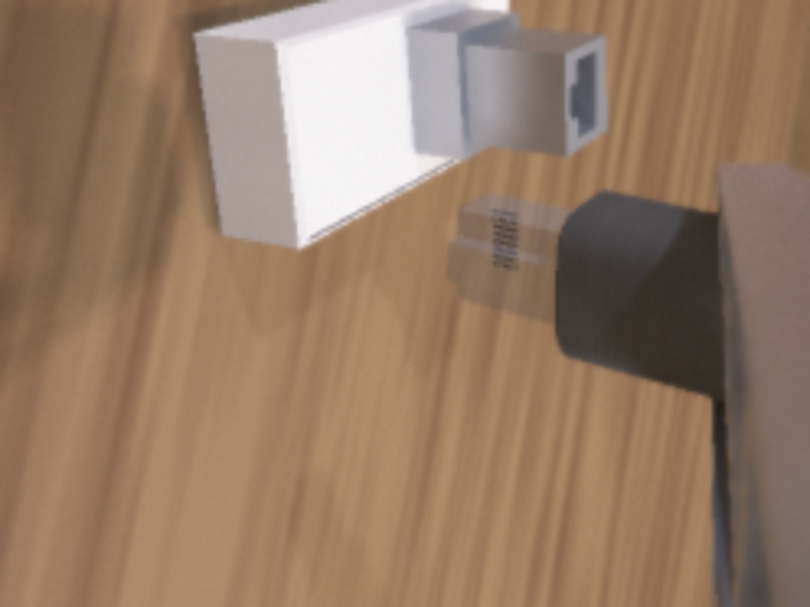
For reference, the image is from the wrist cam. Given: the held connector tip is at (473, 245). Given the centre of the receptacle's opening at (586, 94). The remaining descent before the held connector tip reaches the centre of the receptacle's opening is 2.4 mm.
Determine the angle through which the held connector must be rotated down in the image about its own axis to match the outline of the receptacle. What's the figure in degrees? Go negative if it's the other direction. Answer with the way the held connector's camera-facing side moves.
0
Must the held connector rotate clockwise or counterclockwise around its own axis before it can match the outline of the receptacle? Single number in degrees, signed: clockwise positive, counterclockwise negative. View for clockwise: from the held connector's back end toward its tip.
0
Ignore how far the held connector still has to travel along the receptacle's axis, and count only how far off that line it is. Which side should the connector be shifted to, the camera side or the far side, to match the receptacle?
The far side, 32.2 mm.
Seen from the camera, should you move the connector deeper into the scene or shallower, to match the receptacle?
Deeper
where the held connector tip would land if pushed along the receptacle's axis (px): (456, 242)
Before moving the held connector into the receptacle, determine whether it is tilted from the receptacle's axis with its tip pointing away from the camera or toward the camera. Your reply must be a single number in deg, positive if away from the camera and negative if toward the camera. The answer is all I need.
3
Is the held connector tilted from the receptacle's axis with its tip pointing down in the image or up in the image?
up
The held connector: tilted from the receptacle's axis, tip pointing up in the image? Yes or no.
yes
